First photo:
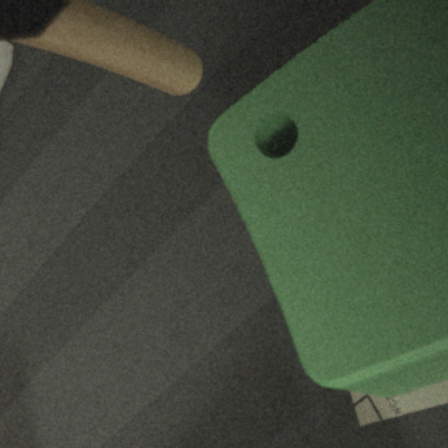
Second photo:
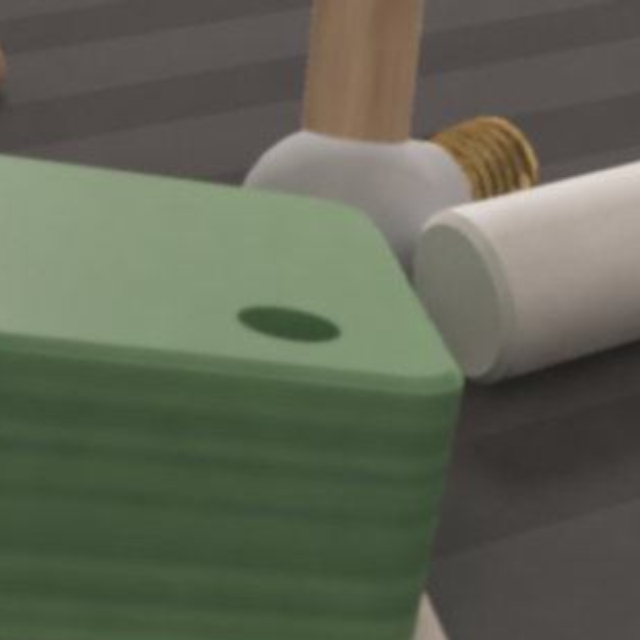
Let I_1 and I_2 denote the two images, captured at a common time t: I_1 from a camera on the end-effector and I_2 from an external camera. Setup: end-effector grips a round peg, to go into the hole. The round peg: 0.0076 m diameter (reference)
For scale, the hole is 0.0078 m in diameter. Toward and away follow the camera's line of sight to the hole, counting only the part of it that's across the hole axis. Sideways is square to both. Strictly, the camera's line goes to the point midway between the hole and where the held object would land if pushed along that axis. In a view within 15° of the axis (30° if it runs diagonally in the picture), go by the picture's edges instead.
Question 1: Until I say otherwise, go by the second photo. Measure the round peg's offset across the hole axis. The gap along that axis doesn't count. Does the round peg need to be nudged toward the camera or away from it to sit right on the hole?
Away from it
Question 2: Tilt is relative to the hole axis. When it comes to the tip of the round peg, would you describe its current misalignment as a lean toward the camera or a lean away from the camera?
Toward
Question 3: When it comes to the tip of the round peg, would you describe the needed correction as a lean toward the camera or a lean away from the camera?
Away
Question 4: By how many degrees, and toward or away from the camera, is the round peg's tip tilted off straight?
7 degrees, toward the camera.
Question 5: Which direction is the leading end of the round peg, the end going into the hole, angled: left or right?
right
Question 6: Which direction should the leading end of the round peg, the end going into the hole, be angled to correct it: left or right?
left
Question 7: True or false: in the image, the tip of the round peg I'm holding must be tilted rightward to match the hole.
False
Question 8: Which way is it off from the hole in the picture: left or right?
Right
